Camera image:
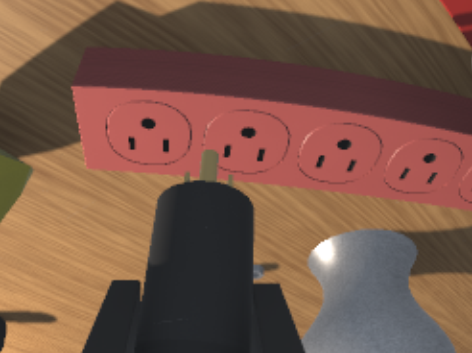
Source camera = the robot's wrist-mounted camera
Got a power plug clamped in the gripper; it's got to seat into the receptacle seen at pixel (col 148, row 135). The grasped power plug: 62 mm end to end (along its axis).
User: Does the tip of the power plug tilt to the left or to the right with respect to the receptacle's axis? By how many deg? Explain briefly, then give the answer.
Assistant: Tip at [209, 167]
50 mm back along its center line: [195, 327]
If it were straight, that would be at [198, 330]
The difference has a component of 3.8 px to the left
At about 4.23 px/mm, that's 3.8 / 4.23 = 0.9 mm
Its rear end leans asin(0.9 / 50) = 1° that way, so its tip points to the right
Answer: right, 1°

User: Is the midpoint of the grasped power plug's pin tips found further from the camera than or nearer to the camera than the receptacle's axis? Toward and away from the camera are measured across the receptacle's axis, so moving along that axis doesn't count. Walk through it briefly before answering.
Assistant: Tip at [209, 167], receptacle at [148, 135]
Gap along the axis ≈ 31.3 mm
Pushed straight in, it lands at [214, 97]
Its miss has a component of 45.6 px nearer to the camera
Scale that way ≈ 2.05 px/mm
Offset = 45.6 / 2.05 = 22.2 mm
Answer: nearer

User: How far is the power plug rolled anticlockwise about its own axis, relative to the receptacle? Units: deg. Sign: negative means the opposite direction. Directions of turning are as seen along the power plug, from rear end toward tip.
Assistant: 3

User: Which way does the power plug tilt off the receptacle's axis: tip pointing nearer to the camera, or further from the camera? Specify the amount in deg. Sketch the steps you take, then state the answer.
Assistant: If it were straight, the power plug would be seen about 49° from end-on
It's seen about 48° from end-on
Its rear end leans 49 - 48 = 1° nearer to the camera, so its tip points further from the camera
Answer: further, 1°
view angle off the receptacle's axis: 46°
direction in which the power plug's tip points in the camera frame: [0.08, -0.85, 0.52]
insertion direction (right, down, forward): [0.07, -0.87, 0.50]
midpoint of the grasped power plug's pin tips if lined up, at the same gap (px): [136, 203]
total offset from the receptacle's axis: 30.5 mm
